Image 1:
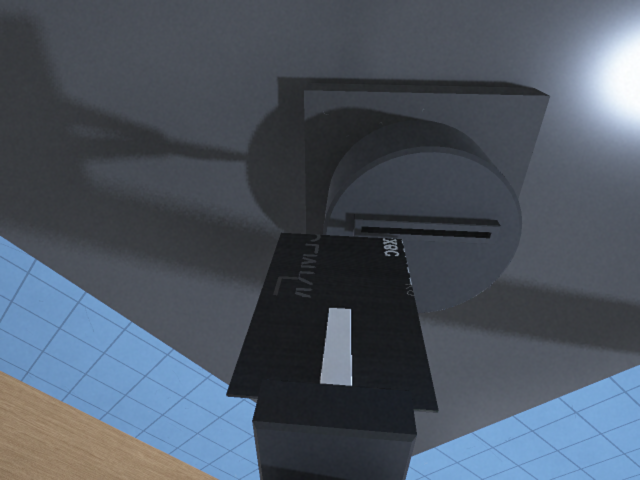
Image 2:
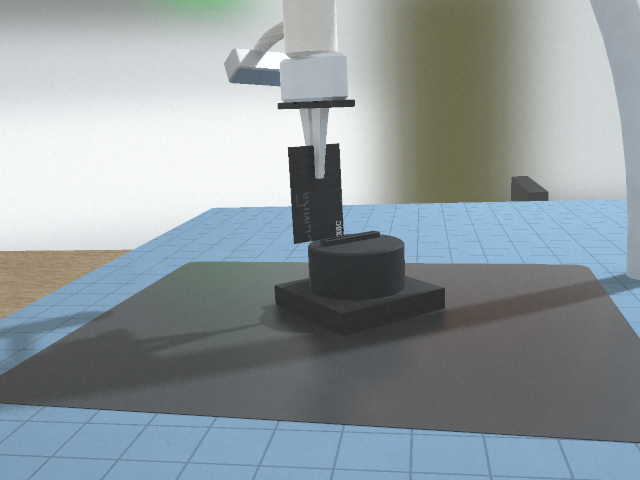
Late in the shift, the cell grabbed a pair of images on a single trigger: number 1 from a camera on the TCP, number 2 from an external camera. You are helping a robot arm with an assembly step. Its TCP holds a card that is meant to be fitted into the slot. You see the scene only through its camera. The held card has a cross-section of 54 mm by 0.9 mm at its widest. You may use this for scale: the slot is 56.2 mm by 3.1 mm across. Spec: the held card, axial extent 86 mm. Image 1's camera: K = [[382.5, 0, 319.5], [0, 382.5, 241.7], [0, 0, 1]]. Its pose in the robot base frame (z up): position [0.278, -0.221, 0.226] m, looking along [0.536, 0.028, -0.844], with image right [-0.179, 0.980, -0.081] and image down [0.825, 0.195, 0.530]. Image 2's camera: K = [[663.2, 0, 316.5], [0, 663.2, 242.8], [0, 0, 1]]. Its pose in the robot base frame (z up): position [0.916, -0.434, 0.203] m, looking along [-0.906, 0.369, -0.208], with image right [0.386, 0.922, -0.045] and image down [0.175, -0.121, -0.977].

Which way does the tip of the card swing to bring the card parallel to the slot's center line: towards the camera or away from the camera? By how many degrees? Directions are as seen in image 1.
towards, 1 degree
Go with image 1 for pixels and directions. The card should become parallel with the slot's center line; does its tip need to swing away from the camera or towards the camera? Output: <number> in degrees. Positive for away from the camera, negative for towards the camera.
-1
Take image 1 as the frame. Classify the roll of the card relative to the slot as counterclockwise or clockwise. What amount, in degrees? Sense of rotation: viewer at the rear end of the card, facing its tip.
0 degrees
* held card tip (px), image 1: (341, 236)
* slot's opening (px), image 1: (425, 232)
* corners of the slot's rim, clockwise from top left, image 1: (361, 226), (491, 232), (489, 238), (361, 232)
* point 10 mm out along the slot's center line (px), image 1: (428, 244)
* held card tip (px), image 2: (319, 239)
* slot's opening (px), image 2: (350, 235)
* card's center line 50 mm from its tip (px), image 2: (316, 185)
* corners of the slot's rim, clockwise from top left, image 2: (324, 239), (373, 231), (375, 231), (326, 240)
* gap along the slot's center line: 2.0 mm
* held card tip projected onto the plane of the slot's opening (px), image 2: (319, 241)
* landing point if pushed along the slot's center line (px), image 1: (341, 234)
